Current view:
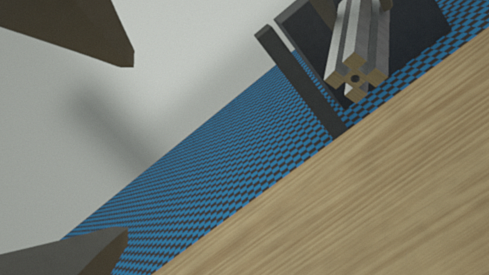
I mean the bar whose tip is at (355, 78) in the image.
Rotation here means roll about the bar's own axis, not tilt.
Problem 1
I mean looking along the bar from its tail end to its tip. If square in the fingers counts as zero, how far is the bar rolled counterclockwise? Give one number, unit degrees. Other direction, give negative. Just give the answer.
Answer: -22
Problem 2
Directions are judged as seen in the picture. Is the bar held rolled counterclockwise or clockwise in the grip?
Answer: counterclockwise
